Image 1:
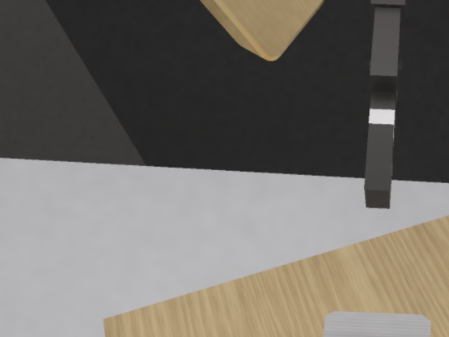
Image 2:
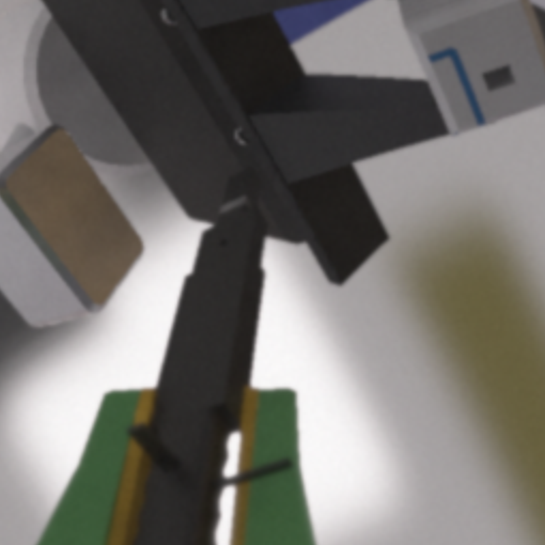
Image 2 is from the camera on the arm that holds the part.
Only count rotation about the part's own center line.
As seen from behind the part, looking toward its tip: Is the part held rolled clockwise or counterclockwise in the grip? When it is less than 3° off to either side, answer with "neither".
Counterclockwise
